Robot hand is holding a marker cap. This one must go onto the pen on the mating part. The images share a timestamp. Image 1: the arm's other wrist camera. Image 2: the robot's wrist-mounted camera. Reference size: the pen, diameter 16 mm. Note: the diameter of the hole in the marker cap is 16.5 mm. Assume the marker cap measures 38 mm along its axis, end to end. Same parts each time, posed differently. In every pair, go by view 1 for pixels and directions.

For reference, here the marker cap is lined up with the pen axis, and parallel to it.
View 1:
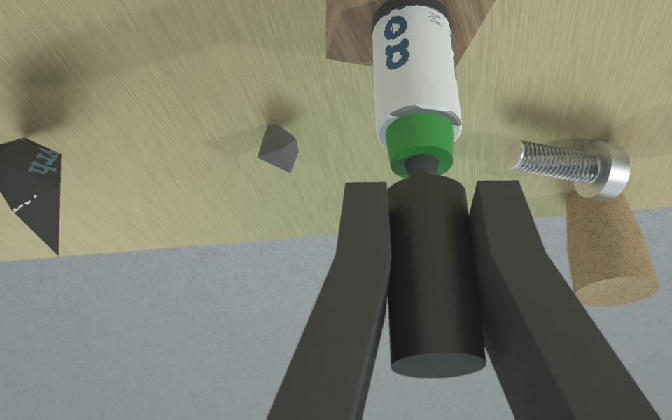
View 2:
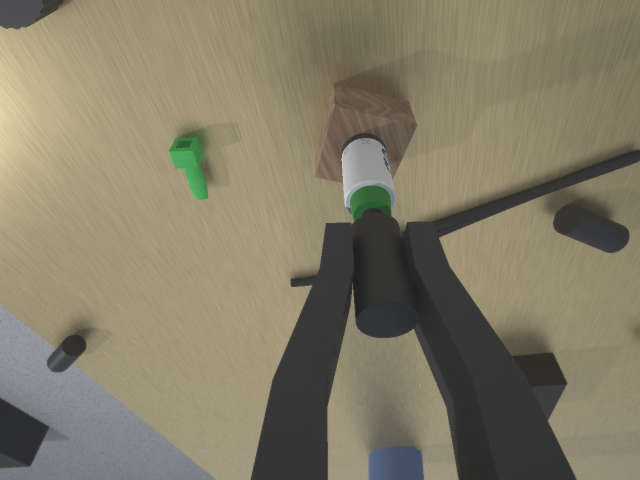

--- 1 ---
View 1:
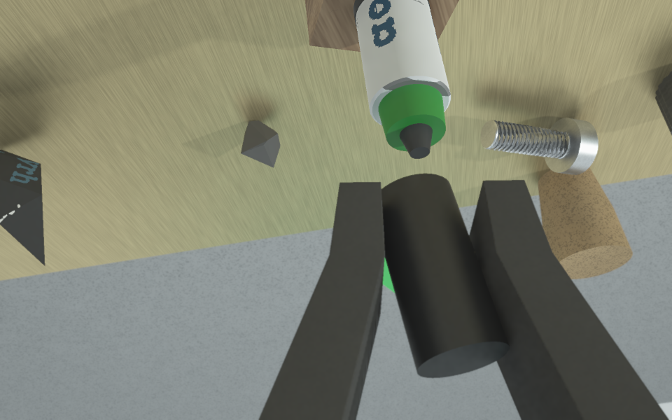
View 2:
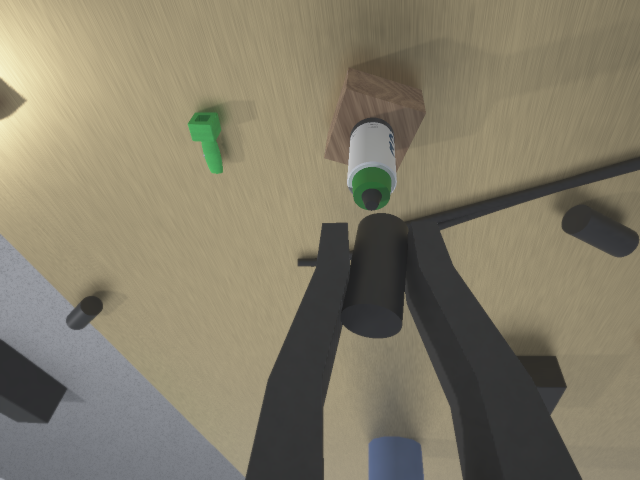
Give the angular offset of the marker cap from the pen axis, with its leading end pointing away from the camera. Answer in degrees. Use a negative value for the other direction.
0
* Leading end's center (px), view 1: x=410, y=197
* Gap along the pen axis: 12.4 mm

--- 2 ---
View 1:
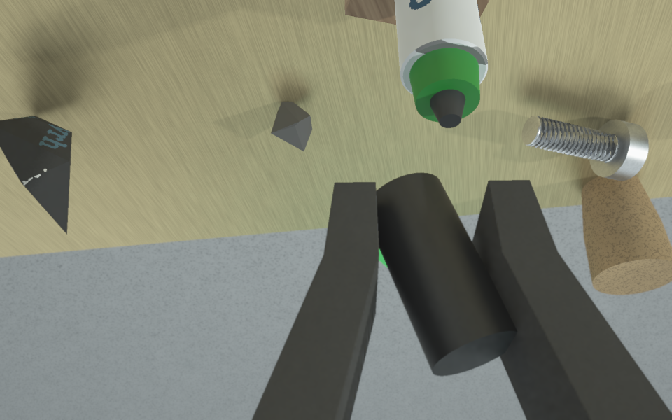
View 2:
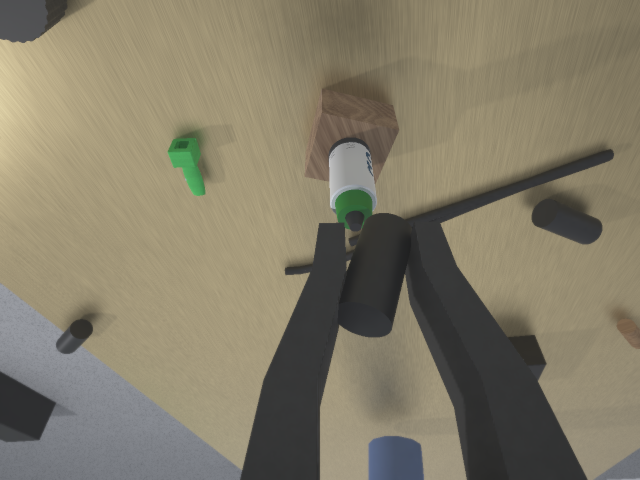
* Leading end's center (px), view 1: x=402, y=198
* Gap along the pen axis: 12.9 mm

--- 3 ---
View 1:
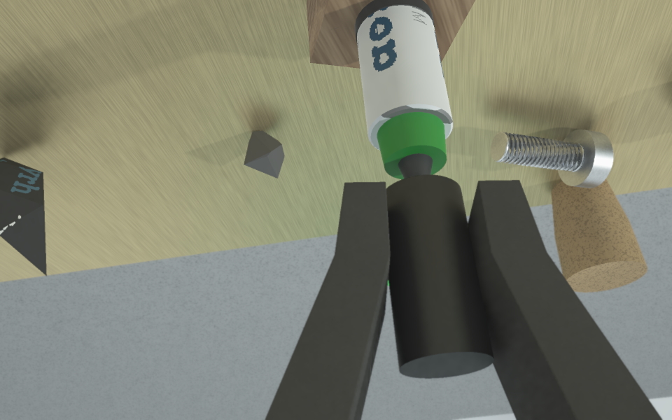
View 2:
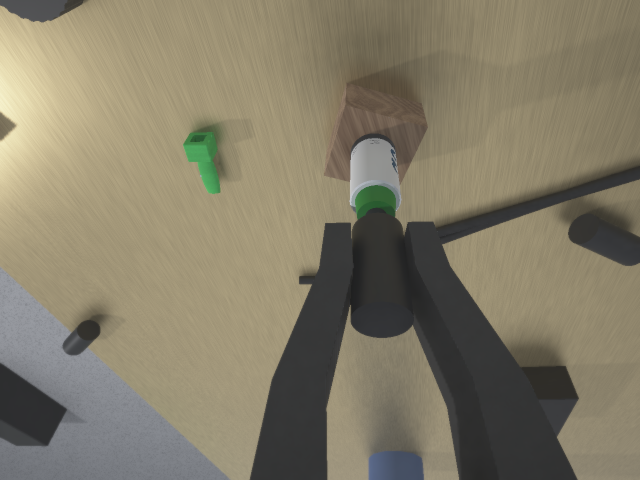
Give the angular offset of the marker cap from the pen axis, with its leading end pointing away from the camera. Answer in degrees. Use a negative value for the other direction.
0
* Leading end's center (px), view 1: x=419, y=195
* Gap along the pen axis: 3.0 mm

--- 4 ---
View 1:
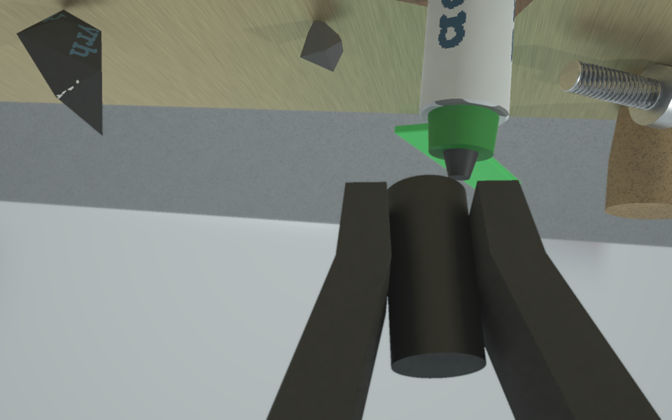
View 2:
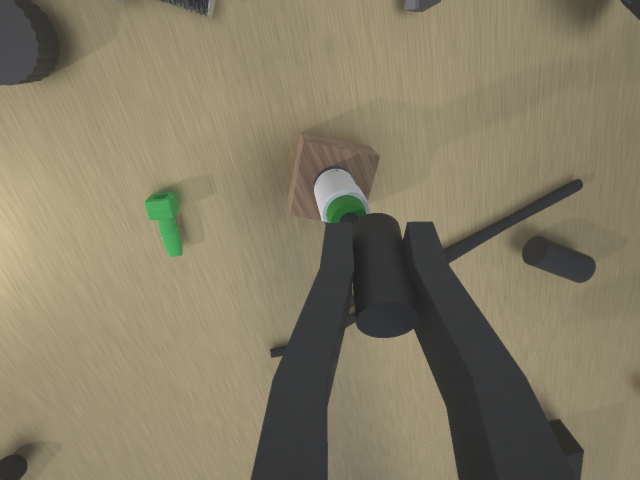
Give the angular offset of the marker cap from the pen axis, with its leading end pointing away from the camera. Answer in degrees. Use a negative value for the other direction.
18
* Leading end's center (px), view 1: x=424, y=195
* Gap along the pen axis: 4.8 mm
